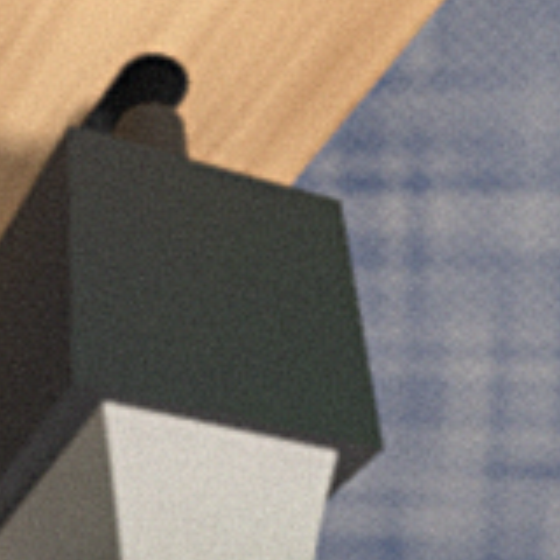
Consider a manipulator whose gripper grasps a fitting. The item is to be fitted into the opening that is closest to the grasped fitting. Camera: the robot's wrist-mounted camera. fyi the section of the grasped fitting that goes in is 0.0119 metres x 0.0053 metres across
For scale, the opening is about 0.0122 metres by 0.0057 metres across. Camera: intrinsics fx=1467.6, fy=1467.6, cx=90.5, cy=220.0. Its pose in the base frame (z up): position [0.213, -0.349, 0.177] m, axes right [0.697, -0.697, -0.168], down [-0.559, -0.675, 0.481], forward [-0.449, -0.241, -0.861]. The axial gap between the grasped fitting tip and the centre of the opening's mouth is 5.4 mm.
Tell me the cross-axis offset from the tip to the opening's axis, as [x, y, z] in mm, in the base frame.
[0.0, 0.0, 0.0]
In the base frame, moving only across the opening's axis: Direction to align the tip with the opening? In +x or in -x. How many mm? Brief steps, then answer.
Move right ≈ 0.0 mm, along [0.77, -0.60, -0.19]
Move away from the camera ≈ 0.0 mm, along [-0.63, -0.76, -0.15]
x: 0.0 × 0.77 + 0.0 × -0.63 = 0.0 mm
Final answer: 0.0 mm
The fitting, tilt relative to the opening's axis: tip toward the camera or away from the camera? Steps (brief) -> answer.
Tip at [135, 149]
30 mm back along its center line: [153, 473]
If it were straight, that would be at [165, 405]
The difference has a component of 75.3 px away from the camera
At about 10.58 px/mm, that's 75.3 / 10.58 = 7.1 mm
Its rear end leans asin(7.1 / 30) = 14° that way, so its tip points toward the camera
Final answer: toward
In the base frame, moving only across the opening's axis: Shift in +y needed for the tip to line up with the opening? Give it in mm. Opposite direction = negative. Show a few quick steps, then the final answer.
Move right ≈ 0.0 mm, along [0.77, -0.60, -0.19]
Move away from the camera ≈ 0.0 mm, along [-0.63, -0.76, -0.15]
y: 0.0 × -0.6 + 0.0 × -0.76 = 0.0 mm
Final answer: 0.0
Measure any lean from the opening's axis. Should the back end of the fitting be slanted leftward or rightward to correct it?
It should be slanted rightward.
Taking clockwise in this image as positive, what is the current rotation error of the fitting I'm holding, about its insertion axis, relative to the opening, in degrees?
-9°
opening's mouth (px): [130, 113]
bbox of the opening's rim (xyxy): [77, 56, 185, 168]
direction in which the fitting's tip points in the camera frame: [-0.02, -0.77, 0.63]
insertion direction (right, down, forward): [-0.04, -0.60, 0.80]
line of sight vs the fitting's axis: 48°
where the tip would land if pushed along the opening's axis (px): [130, 113]
